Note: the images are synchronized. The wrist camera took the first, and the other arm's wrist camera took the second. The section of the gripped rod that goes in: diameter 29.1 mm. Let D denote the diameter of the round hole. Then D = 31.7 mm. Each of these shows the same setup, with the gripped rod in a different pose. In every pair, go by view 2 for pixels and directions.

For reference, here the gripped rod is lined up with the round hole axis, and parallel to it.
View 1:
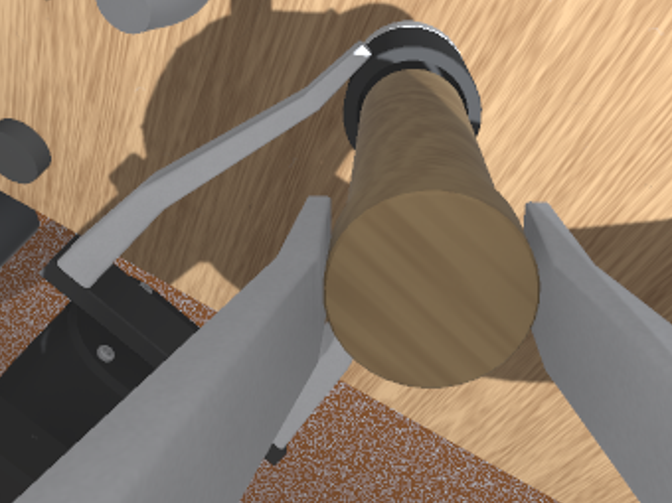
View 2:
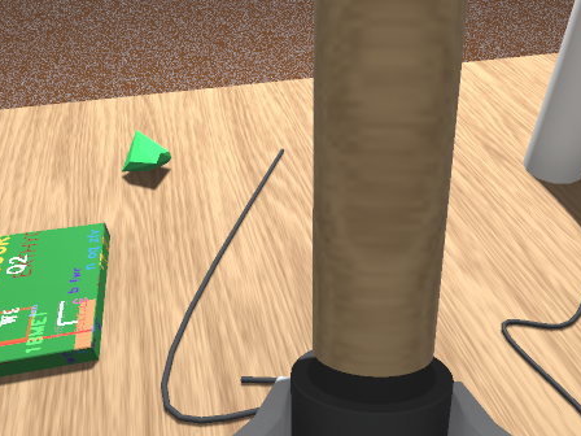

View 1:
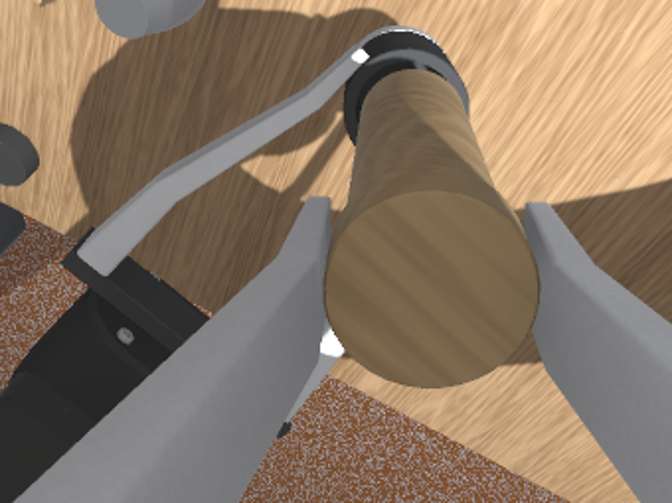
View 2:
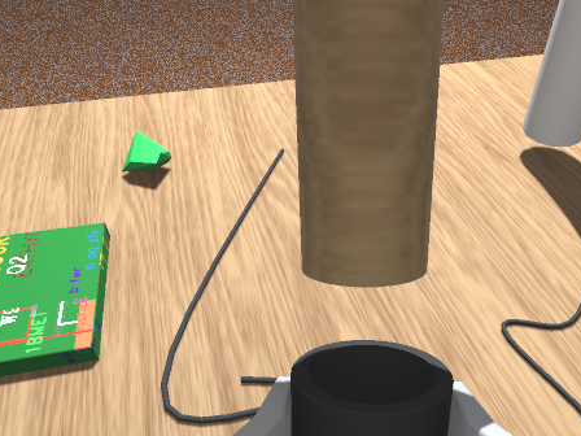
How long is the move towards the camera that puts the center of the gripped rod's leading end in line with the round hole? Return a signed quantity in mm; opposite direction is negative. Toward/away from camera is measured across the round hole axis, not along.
2.8

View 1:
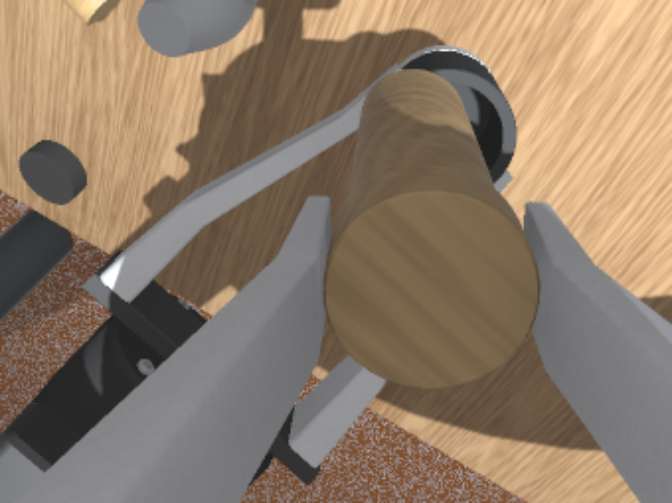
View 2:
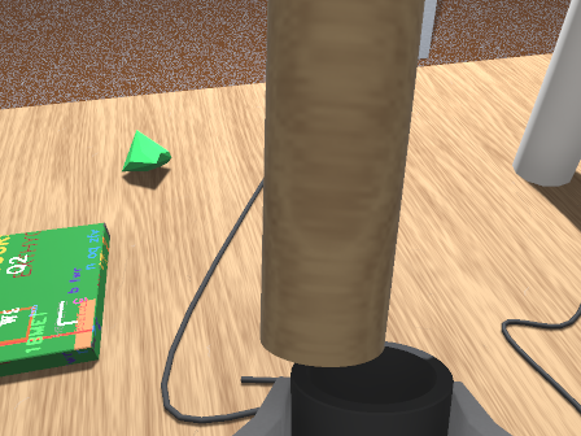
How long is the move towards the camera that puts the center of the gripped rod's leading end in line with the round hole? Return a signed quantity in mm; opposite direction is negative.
-2.4

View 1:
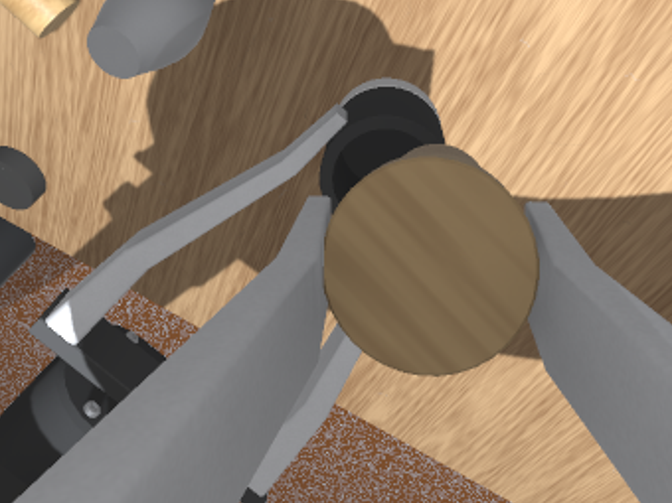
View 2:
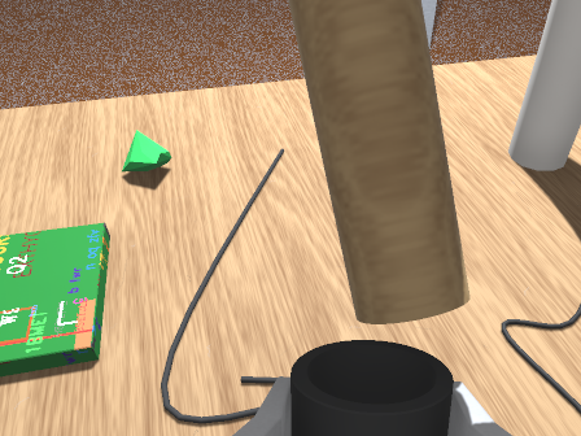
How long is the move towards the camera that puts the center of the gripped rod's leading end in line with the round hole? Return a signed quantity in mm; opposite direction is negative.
11.3
